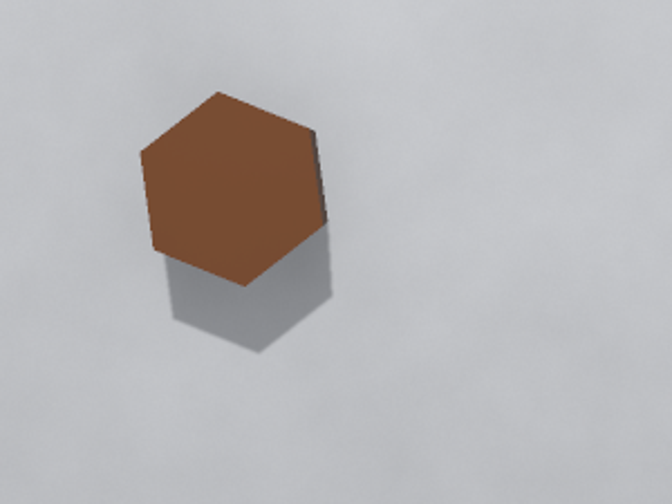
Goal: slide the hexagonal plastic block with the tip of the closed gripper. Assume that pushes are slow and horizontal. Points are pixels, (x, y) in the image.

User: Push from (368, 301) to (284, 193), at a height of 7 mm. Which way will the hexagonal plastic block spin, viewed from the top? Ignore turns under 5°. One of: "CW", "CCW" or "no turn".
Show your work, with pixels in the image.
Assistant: In the image, it goes mostly up.
The center of mass is at (237, 188).
The push's line passes right of the center of mass.
Pushing up, right of the center of mass, turns it counterclockwise.
Answer: CCW
